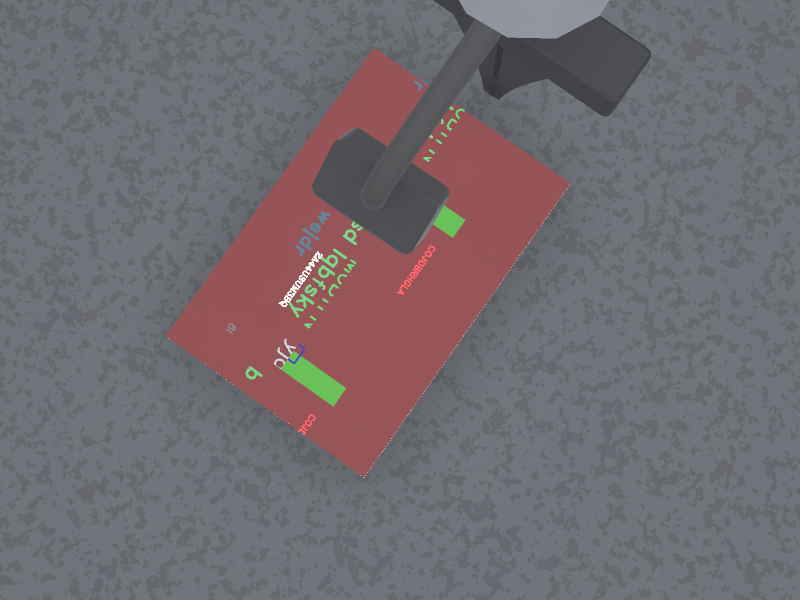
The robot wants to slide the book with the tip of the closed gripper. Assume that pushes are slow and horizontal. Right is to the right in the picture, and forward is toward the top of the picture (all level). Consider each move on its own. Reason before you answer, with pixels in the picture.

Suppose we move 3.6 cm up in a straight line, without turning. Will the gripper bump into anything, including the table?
Path of the gripper's tip: [494, 91] to [498, 74]
Height above the table: 0.8 cm to 4.5 cm
Nothing is in the way.
Answer: No.

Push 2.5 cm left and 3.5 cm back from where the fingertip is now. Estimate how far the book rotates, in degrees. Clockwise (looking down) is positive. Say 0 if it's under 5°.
Center of mass: [369, 261]
Path: [494, 91] to [452, 148]
Looking along the push, its line passes 0.1 cm left of the center of mass.
That leaves almost no lever to turn it.
Answer: 0

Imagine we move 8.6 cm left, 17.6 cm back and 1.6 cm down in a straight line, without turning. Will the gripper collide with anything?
Path of the gripper's tip: [494, 91] to [351, 384]
Height above the table: 0.8 cm to -0.7 cm
After 2.1 cm, a finger hits the book at [485, 125].
Answer: Yes.

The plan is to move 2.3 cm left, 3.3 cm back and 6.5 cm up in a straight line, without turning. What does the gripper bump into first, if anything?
Path of the gripper's tip: [494, 91] to [462, 118]
Height above the table: 0.8 cm to 7.3 cm
Nothing is in the way.
Answer: Nothing

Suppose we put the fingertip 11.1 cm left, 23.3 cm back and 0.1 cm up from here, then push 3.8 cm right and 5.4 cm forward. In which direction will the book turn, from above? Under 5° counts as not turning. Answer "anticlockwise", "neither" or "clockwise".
Center of mass: [369, 261]
Path: [306, 482] to [371, 390]
Looking along the push, its line passes 4.5 cm right of the center of mass.
Pushing on the right turns it counterclockwise.
Answer: anticlockwise

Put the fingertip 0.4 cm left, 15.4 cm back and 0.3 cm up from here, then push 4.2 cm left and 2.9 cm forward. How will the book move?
Center of mass: [369, 261]
Path: [489, 347] to [419, 297]
Looking along the push, its line passes 0.1 cm left of the center of mass.
That leaves almost no lever to turn it.
Answer: It slides along with almost no turn.

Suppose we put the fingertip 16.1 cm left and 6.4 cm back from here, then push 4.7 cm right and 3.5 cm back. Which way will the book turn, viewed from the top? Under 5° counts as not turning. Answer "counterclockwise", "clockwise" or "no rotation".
Center of mass: [369, 261]
Path: [225, 196] to [304, 254]
Looking along the push, its line passes 1.9 cm right of the center of mass.
Pushing on the right turns it counterclockwise.
Answer: counterclockwise

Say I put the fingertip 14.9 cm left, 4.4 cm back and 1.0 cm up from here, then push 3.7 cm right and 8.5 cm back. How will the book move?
Center of mass: [369, 261]
Path: [243, 160] to [304, 304]
Looking along the push, its line passes 4.5 cm right of the center of mass.
Pushing on the right turns it counterclockwise.
Answer: It slides, and turns counterclockwise by about 25° (seen from above).
